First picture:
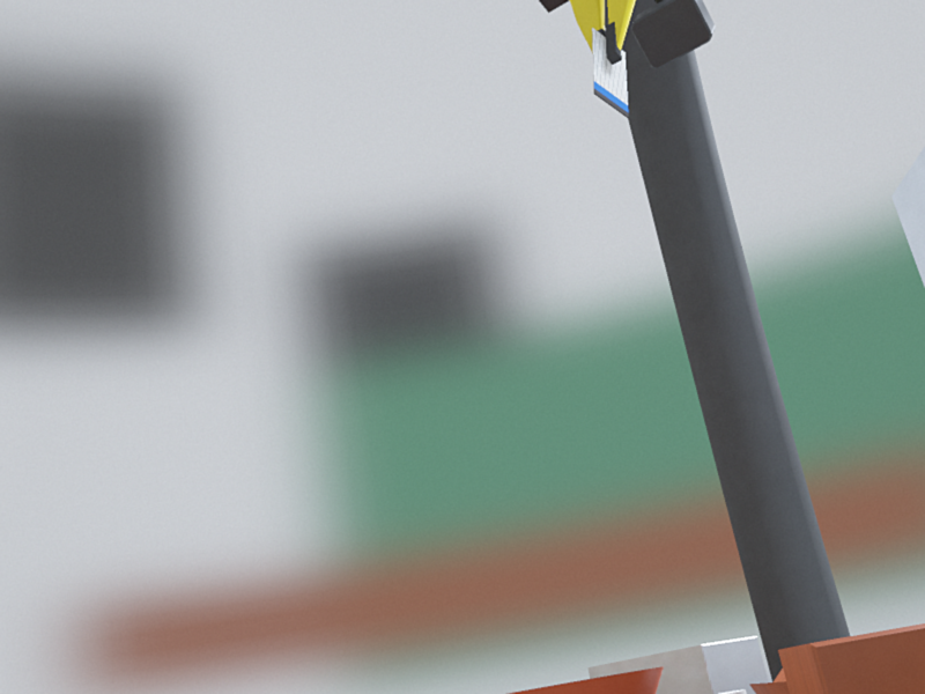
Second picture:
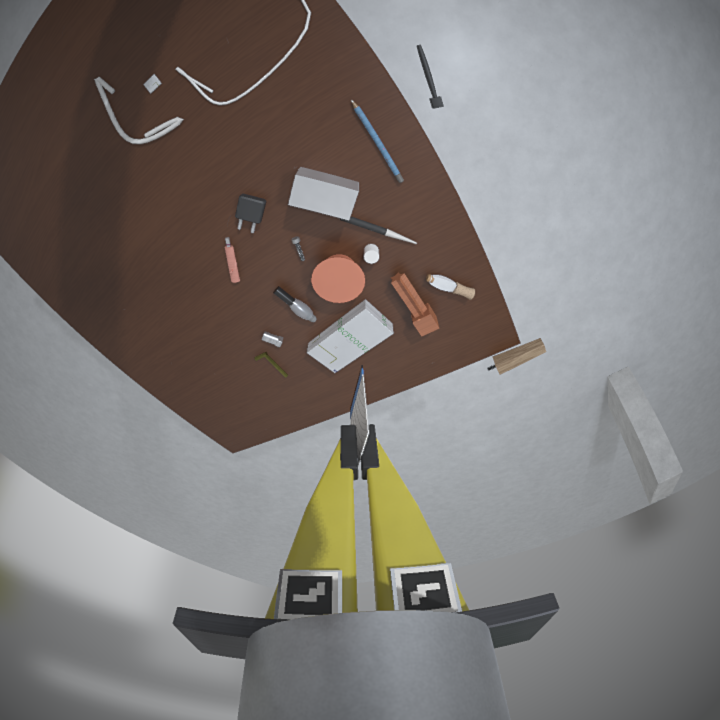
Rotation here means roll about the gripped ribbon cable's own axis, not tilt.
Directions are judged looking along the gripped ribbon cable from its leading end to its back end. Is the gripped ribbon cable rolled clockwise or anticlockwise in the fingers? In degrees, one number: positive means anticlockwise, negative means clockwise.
13

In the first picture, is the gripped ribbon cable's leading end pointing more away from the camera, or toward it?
toward

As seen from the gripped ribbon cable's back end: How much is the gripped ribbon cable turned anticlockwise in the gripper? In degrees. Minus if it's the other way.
-13

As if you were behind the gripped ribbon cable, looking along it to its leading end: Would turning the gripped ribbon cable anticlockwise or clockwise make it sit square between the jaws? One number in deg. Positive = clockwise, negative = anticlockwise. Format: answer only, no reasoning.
-13

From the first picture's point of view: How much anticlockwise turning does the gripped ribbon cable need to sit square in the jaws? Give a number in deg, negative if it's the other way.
-13
